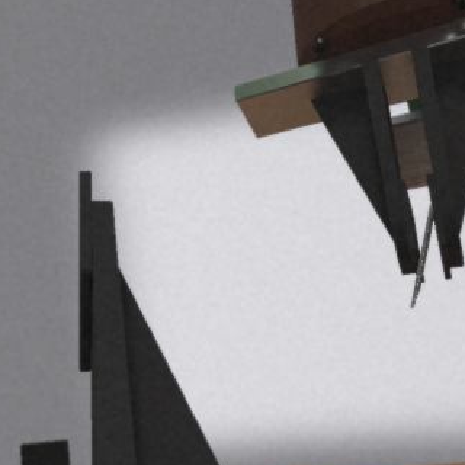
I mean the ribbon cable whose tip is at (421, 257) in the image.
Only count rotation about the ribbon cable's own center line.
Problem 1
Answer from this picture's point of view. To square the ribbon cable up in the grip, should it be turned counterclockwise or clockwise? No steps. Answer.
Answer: Counterclockwise

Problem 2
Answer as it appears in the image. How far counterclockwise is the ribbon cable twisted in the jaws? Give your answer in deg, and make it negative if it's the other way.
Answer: -18.7

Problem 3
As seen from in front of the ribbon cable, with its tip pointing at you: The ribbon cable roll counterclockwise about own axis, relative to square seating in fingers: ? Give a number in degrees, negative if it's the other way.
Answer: -18.7

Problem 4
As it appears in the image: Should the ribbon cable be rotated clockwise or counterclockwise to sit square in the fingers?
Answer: Counterclockwise
